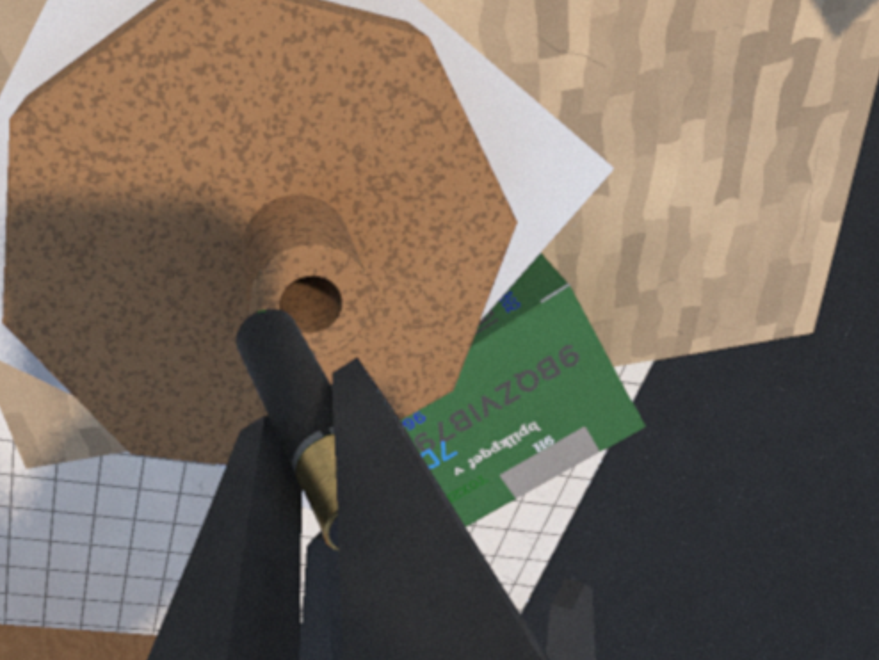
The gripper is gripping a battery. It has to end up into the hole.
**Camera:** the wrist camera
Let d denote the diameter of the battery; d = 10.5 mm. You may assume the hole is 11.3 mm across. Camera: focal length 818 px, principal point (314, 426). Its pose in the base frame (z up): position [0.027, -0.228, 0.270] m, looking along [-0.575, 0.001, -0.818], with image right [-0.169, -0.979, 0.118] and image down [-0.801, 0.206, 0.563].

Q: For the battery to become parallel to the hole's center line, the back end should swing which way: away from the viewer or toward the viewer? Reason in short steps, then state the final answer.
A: Tip at (265, 334)
30 mm back along its center line: (327, 453)
If it were straight, that would be at (281, 439)
The difference has a component of 26.1 px away from the viewer
At about 5.9 px/mm, that's 26.1 / 5.9 = 4.4 mm
Its back end leans asin(4.4 / 30) = 8° that way, so its tip points toward the viewer
Answer: Toward

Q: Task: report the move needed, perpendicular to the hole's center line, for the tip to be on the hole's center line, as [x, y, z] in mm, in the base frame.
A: [-1.8, -8.5, 0.0]

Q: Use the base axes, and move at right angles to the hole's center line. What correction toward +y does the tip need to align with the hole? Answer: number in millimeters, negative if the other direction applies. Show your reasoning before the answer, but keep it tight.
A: Move to the right ≈ 8.5 mm, along [-0.01, -1.00, 0.00]
Move away from the viewer ≈ 1.7 mm, along [-1.00, 0.01, 0.00]
y: 8.5 × -1.0 + 1.7 × 0.01 = -8.5 mm
Answer: -8.5

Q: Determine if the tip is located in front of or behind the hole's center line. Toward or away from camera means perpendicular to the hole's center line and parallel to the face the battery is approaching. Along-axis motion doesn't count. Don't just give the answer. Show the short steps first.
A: Tip at (265, 334), hole at (310, 304)
Gap along the axis ≈ 10.8 mm
Pushed straight in, it lands at (261, 305)
Its miss has a component of 8.9 px toward the viewer
Scale that way ≈ 5.15 px/mm
Offset = 8.9 / 5.15 = 1.7 mm
Answer: In front

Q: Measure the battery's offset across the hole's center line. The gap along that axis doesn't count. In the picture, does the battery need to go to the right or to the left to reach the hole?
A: It needs to go to the right.

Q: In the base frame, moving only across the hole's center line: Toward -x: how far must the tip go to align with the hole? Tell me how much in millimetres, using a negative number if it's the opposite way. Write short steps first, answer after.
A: Move to the right ≈ 8.5 mm, along [-0.01, -1.00, 0.00]
Move away from the viewer ≈ 1.7 mm, along [-1.00, 0.01, 0.00]
x: 8.5 × -0.01 + 1.7 × -1.0 = -1.8 mm
Answer: 1.8

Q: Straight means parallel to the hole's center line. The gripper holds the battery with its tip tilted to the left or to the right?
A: The tip is tilted to the left.

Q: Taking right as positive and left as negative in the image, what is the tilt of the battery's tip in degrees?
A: -11°

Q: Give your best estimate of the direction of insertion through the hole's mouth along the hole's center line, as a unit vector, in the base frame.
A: [0.00, 0.00, -1.00]
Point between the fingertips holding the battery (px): (316, 415)
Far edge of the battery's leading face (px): (270, 358)
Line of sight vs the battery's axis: 38°
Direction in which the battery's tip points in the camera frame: [-0.32, -0.63, 0.71]
